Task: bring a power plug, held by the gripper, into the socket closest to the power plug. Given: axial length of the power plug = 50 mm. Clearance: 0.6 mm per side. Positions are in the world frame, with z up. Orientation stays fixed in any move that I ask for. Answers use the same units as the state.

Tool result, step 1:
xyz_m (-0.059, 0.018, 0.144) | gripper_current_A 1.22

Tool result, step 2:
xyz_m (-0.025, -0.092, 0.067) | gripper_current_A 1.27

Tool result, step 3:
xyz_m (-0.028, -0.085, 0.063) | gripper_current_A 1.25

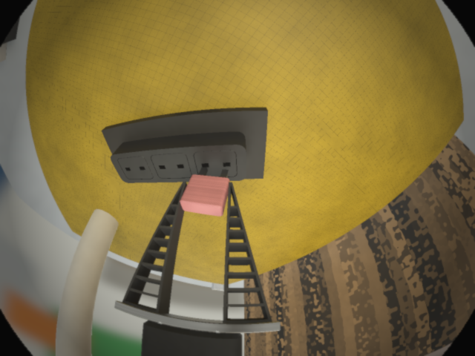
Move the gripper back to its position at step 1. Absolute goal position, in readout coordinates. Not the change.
(-0.059, 0.018, 0.144)
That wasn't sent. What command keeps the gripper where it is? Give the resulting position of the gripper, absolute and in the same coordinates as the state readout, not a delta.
(-0.028, -0.085, 0.063)
